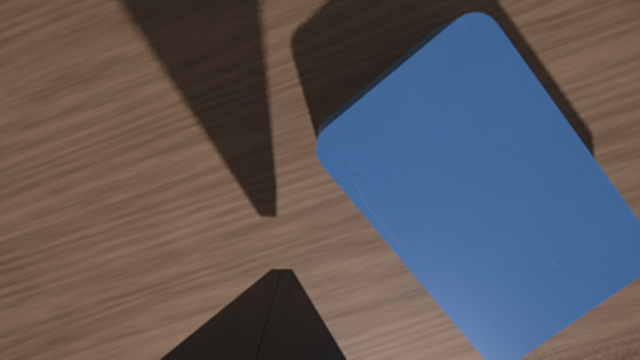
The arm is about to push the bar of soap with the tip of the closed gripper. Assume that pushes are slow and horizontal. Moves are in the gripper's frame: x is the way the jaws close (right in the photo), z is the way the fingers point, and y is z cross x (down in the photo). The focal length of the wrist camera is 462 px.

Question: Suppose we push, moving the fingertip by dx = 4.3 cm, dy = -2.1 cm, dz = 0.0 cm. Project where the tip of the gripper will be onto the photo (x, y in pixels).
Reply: (438, 211)

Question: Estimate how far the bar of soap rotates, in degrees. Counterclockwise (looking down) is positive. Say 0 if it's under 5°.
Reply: 0
